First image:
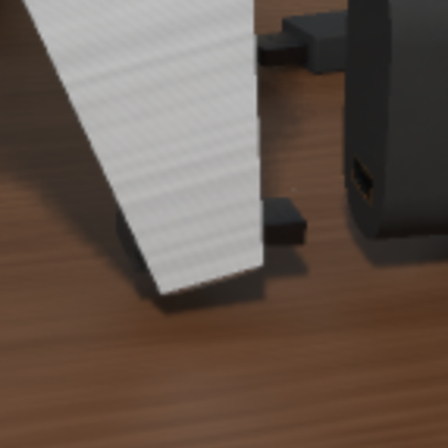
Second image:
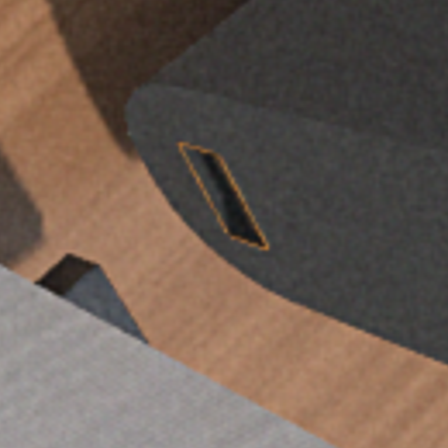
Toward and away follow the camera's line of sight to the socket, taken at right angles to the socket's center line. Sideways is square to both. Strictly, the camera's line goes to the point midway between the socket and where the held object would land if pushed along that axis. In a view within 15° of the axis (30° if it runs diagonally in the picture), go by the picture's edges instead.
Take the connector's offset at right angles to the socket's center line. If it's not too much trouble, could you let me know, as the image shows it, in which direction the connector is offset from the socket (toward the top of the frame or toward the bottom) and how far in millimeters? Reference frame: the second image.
Toward the bottom of the frame, 0.9 mm
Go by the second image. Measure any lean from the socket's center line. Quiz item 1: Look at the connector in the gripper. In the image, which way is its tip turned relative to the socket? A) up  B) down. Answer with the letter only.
A
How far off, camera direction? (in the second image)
7.1 mm too far from the camera.
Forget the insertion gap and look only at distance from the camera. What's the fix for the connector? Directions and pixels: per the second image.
Move it toward the camera.
